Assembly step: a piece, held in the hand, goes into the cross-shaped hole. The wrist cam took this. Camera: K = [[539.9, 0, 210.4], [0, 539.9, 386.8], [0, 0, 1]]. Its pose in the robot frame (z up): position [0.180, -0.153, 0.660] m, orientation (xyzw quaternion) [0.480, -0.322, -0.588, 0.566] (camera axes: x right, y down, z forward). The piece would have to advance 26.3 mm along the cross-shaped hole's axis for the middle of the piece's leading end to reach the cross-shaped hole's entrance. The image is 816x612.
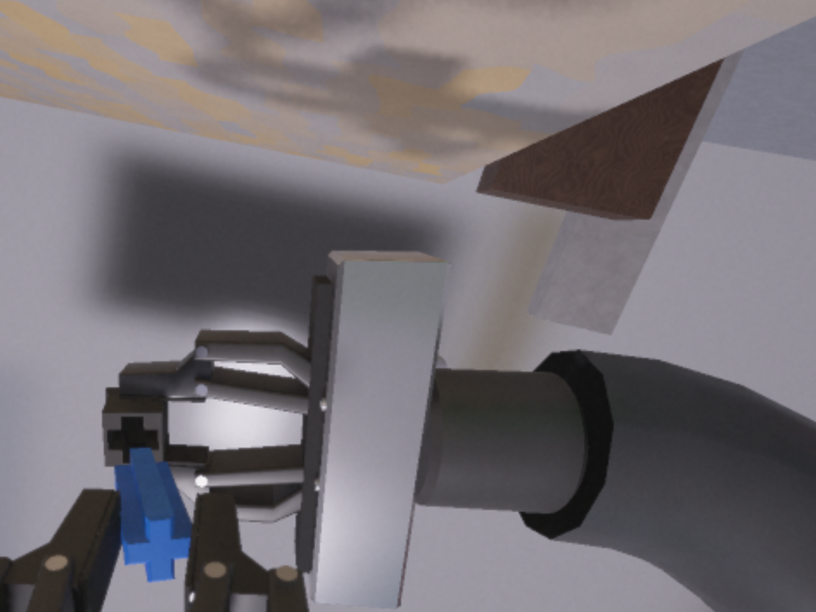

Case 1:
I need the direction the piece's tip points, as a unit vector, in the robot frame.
[-0.98, 0.08, 0.17]
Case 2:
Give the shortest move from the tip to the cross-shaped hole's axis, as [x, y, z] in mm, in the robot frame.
[-0.3, 5.0, 0.8]
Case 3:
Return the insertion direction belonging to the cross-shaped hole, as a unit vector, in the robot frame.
[-1.00, -0.06, 0.02]
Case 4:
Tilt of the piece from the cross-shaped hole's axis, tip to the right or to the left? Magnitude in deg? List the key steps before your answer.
Tip at (140, 472)
50 mm back along its center line: (158, 540)
If it were straight, that would be at (126, 563)
The difference has a component of 27.6 px to the right
At about 3.89 px/mm, that's 27.6 / 3.89 = 7.1 mm
Its back end leans asin(7.1 / 50) = 8° that way, so its tip points to the left
=> 8° left
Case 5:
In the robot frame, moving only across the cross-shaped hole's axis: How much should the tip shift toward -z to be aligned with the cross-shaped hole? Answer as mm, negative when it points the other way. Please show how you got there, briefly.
Move to the right ≈ -5.0 mm, along [0.06, -1.00, 0.01]
Move further from the camera ≈ 0.8 mm, along [0.02, 0.01, 1.00]
z: -5.0 × 0.01 + 0.8 × 1.0 = 0.8 mm
=> -0.8
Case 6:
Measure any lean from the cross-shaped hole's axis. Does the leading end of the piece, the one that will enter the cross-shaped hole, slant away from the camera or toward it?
away
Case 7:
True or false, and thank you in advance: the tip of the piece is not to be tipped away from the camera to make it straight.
True
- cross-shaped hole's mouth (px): (133, 440)
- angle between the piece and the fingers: 19°
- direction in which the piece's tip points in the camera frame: [-0.22, -0.20, 0.96]
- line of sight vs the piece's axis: 21°
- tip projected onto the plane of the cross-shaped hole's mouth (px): (146, 440)
